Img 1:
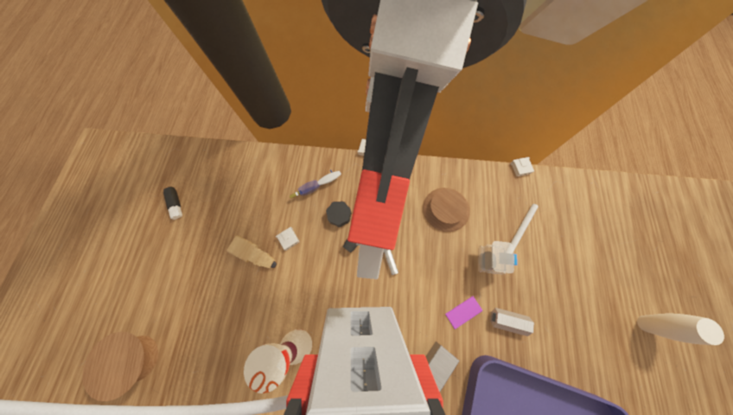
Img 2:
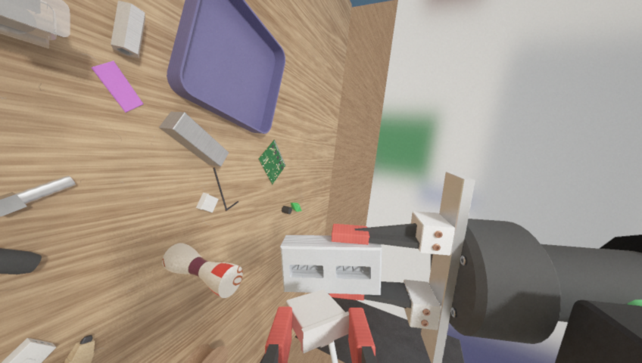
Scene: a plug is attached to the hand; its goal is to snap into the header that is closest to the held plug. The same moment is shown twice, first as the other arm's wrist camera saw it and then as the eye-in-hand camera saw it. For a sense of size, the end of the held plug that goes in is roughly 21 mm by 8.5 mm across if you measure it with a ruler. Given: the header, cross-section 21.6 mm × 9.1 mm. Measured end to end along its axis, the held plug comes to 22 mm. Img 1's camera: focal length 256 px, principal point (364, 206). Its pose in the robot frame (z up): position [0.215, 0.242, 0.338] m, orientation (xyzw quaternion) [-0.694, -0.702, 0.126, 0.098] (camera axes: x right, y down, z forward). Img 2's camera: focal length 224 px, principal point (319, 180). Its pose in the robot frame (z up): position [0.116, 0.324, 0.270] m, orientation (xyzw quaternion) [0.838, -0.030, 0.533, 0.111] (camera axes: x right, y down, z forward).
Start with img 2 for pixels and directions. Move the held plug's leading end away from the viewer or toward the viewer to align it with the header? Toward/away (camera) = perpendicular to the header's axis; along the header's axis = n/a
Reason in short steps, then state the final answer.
Img 2: leading end at (305, 302), header at (306, 271)
Img 1: leading end at (368, 258), header at (360, 322)
Let g be the gap along the axis, d the offset away from img 2's camera, and s the offset to the right in img 2
s ≈ 3.1 mm
In img 2 it looks 13.8 mm out along the axis: 0.58 g + 0.82 d - 0.01 s = 13.8
In img 1 it looks 24.5 mm out along the axis: 0.89 g + 0.08 d - 0.45 s = 24.5
Solving: g = 29.5 mm, d = -4.0 mm
=> away
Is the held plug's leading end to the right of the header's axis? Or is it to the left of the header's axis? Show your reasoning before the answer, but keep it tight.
Leading end at (305, 302), header at (306, 271)
Gap along the axis ≈ 29.3 mm
Pushed straight in, it lands at (312, 267)
Its miss has a component of 4.9 px to the right
Scale that way ≈ 1.6 px/mm
Offset = 4.9 / 1.6 = 3.1 mm
=> right
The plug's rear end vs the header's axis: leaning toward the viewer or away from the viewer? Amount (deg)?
toward, 12 degrees
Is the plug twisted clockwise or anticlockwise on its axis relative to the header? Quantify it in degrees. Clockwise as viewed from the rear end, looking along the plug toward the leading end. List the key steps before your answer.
Across its leading end, its midline runs from (285, 308) to (324, 296)
Matched to the header, that would run from (285, 310) to (324, 294)
So it's rolled about 5° clockwise
=> clockwise, 5 degrees
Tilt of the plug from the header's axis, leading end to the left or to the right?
left
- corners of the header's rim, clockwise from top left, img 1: (350, 311), (369, 310), (373, 335), (350, 335)
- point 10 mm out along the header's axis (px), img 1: (360, 300)
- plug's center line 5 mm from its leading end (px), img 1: (369, 250)
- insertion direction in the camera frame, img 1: [0.00, 1.00, 0.04]
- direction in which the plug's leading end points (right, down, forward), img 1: [-0.09, 0.81, 0.58]
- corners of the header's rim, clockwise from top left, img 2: (289, 264), (323, 265), (323, 278), (289, 277)
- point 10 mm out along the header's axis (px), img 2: (304, 281)
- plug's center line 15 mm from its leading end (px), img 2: (320, 322)
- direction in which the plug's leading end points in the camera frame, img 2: [-0.48, -0.11, 0.87]
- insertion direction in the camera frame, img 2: [0.08, -0.21, 0.97]
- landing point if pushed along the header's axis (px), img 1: (368, 326)
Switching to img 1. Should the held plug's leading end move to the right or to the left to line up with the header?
left
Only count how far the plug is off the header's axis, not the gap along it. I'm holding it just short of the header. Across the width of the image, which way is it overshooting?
To the right.
